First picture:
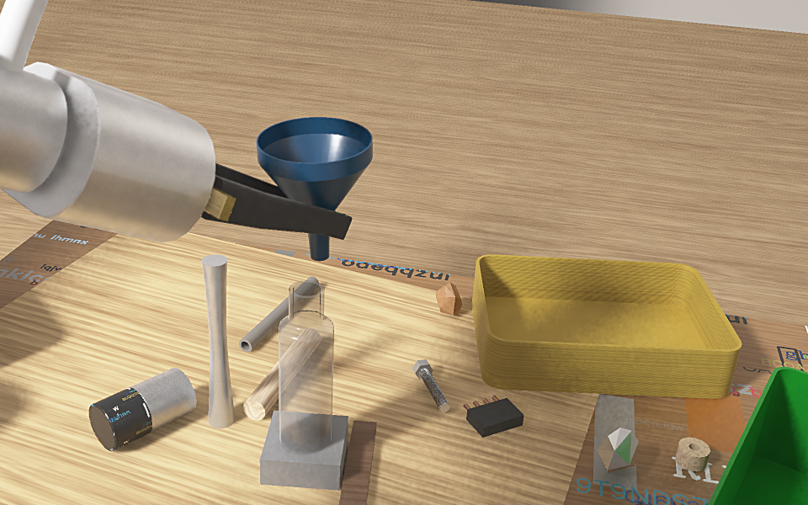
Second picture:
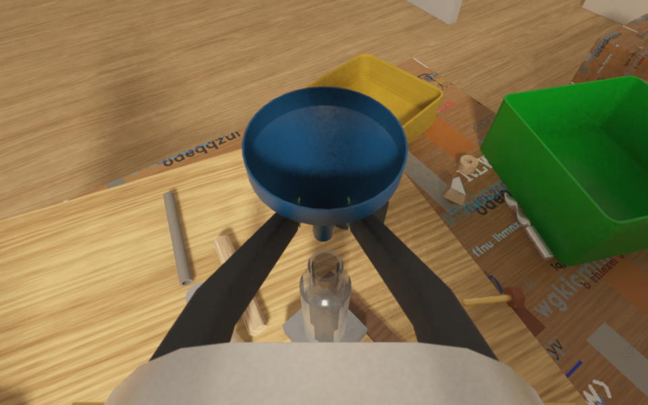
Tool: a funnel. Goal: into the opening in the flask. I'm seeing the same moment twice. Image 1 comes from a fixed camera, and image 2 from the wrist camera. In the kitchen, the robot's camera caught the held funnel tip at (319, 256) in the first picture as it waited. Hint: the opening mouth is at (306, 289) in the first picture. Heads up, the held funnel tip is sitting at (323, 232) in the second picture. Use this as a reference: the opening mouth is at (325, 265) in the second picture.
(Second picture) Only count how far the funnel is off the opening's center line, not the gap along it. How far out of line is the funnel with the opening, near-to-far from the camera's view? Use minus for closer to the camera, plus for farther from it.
+10.9 mm
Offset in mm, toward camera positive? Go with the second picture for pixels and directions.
-10.9 mm
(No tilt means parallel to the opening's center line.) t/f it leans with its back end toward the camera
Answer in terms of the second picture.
true
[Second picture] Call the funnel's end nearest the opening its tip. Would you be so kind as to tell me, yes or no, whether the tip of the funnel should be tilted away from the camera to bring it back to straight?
No
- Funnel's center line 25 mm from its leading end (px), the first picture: (318, 218)
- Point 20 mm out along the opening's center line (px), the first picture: (306, 258)
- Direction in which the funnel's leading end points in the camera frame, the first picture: [-0.01, 0.86, 0.51]
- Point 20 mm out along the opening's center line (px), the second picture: (325, 247)
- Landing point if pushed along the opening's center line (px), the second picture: (323, 248)
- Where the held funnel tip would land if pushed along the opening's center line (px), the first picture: (319, 282)
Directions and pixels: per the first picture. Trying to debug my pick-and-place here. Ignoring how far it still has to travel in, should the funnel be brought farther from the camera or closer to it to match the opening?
Closer
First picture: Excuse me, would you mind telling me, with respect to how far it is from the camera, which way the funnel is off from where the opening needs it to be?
Too far from the camera
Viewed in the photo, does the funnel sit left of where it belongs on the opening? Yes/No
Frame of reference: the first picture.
No
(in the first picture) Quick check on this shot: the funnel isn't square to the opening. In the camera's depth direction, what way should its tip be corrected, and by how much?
Toward the camera, 3°
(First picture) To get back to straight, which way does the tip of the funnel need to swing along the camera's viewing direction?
Toward the camera
